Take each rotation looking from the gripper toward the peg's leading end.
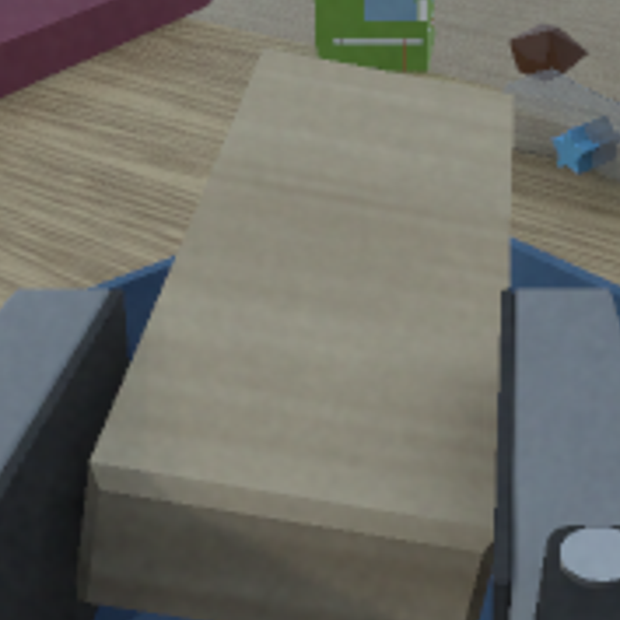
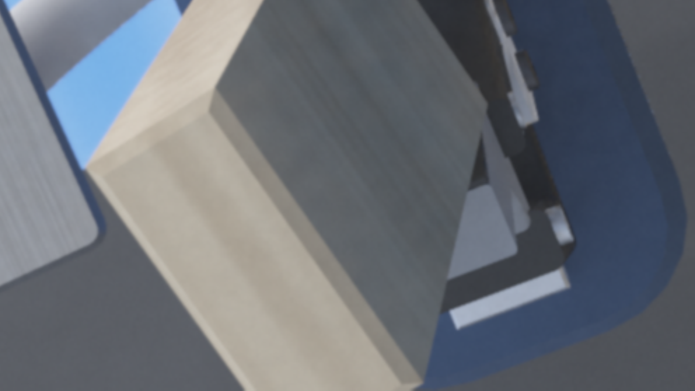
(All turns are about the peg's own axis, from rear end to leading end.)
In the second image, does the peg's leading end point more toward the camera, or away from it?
toward
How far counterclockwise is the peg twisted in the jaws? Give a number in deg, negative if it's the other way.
-11.7
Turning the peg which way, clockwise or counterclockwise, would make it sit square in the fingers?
counterclockwise
